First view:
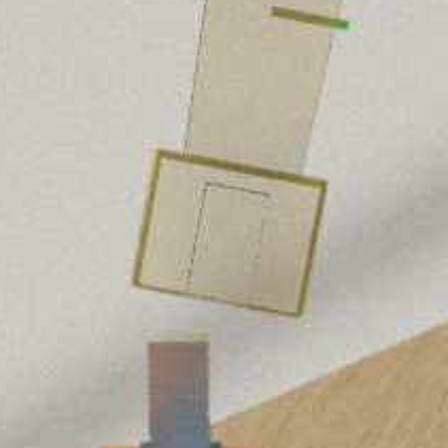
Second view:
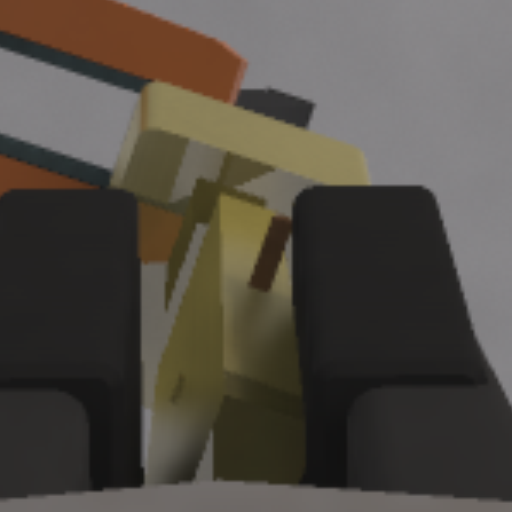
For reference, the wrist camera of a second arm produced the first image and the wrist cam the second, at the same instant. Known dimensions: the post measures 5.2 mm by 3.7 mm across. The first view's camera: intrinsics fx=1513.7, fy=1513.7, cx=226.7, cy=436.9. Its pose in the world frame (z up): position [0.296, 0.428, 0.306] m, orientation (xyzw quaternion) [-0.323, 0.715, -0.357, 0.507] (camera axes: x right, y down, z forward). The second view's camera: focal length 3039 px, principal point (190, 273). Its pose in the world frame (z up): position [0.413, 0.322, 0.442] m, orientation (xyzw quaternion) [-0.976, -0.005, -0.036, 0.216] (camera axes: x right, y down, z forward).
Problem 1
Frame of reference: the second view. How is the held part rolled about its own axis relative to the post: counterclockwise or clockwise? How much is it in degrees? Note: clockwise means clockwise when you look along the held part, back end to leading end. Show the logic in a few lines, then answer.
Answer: Across its leading end, its midline runs from (104, 196) to (326, 269)
Matched to the post, that would run from (104, 199) to (327, 267)
So it's rolled about 1° clockwise
Final answer: 1° clockwise

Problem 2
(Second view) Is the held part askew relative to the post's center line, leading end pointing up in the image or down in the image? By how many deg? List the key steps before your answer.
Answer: Leading end at (215, 233)
30 mm back along its center line: (217, 398)
If it were straight, that would be at (169, 262)
The difference has a component of 137.5 px down in the image
At about 20.93 px/mm, that's 137.5 / 20.93 = 6.6 mm
Its back end leans asin(6.6 / 30) = 13° that way, so its leading end points up in the image
Final answer: 13° up

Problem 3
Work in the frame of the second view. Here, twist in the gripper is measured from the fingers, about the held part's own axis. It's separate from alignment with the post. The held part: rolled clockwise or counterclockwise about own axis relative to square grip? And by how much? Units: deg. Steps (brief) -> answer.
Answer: Across its leading end, its midline runs from (104, 196) to (326, 269)
Square in the fingers, that would run from (98, 234) to (333, 232)
So it's rolled about 19° clockwise
Final answer: 19° clockwise

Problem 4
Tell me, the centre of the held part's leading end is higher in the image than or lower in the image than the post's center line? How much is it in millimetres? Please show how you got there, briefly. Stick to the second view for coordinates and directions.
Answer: Leading end at (215, 233), post at (152, 151)
Gap along the axis ≈ 2.3 mm
Pushed straight on, it lands at (218, 231)
Its miss has a component of 79.9 px down in the image
Scale that way ≈ 17.22 px/mm
Offset = 79.9 / 17.22 = 4.6 mm
Final answer: 4.6 mm lower

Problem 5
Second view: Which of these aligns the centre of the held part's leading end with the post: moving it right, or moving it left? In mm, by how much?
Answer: 3.9 mm left

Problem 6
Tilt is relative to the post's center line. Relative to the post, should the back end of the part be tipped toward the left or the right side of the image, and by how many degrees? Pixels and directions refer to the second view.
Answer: Toward the left side, 4 degrees

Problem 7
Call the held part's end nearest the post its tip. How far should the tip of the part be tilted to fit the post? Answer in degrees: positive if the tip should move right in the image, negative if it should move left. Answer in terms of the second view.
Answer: +4°
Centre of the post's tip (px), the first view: (179, 337)
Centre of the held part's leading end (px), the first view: (216, 300)
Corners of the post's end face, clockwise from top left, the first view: (150, 333), (209, 333), (209, 341), (147, 341)
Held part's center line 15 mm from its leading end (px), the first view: (248, 132)
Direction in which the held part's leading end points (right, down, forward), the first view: [-0.18, 0.98, 0.12]
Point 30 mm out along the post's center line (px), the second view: (93, 163)
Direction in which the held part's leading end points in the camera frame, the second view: [0.01, -0.28, 0.96]
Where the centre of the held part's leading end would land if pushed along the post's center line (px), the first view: (216, 326)

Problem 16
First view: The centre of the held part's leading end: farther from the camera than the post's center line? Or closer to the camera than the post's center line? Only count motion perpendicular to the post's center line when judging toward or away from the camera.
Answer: Farther

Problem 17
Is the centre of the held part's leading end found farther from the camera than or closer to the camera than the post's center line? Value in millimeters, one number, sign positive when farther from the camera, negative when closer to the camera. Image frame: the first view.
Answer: 5.1
